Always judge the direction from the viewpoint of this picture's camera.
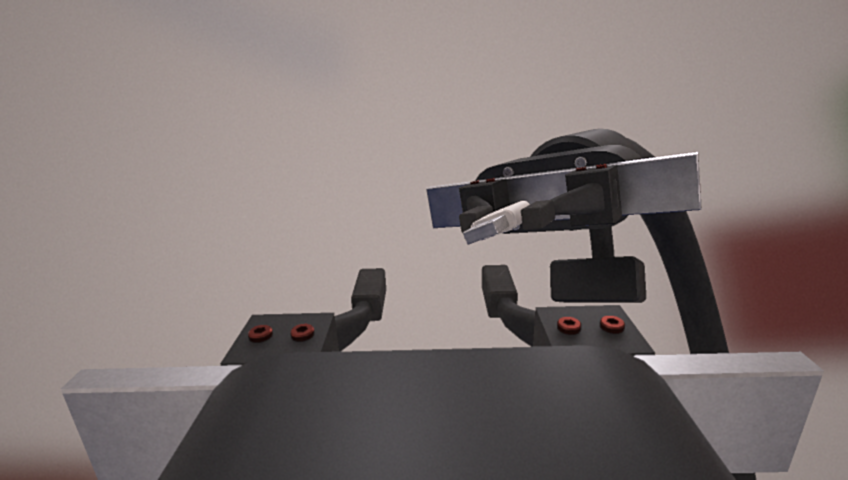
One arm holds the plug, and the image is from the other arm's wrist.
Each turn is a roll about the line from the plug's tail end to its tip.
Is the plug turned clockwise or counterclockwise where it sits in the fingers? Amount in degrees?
counterclockwise, 16°

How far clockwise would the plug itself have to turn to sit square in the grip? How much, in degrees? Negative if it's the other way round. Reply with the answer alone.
16
